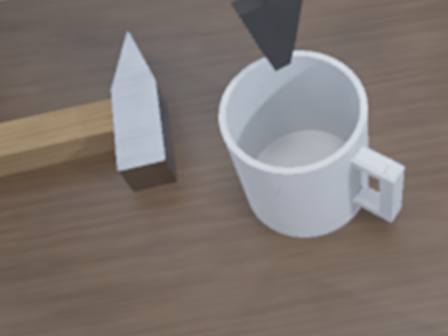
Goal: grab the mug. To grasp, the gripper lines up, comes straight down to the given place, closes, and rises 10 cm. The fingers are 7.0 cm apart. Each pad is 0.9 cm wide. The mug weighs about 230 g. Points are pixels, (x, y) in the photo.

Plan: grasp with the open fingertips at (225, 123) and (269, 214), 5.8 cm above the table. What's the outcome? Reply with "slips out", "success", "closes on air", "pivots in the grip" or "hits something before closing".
hits something before closing
